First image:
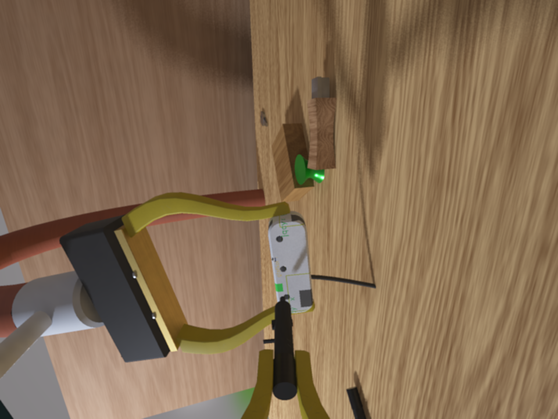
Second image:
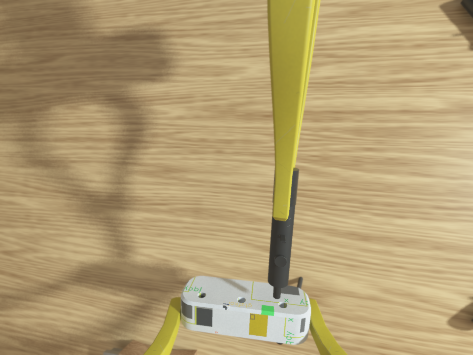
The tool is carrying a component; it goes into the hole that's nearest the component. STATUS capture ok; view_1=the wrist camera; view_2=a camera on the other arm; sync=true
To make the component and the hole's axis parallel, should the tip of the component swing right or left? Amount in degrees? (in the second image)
0°

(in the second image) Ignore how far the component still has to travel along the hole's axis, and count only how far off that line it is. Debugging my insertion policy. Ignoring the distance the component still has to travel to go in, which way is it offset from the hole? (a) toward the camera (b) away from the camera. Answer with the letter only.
a

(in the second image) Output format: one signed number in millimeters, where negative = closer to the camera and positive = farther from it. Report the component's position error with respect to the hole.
-2.8
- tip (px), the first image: (282, 298)
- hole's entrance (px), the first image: (286, 296)
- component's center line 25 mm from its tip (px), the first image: (283, 326)
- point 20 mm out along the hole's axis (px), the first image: (287, 317)
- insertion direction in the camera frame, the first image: [0.00, -0.32, 0.95]
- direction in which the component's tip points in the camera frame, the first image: [0.00, -0.32, 0.95]
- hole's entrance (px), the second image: (282, 304)
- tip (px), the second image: (276, 296)
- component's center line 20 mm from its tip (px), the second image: (279, 259)
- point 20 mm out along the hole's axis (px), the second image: (285, 269)
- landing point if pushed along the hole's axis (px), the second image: (275, 307)
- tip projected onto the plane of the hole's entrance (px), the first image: (282, 292)

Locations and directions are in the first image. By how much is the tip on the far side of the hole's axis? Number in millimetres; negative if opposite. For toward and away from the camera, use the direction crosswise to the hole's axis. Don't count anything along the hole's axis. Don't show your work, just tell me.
-3.3

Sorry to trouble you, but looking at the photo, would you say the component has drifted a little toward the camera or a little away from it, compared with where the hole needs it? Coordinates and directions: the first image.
toward
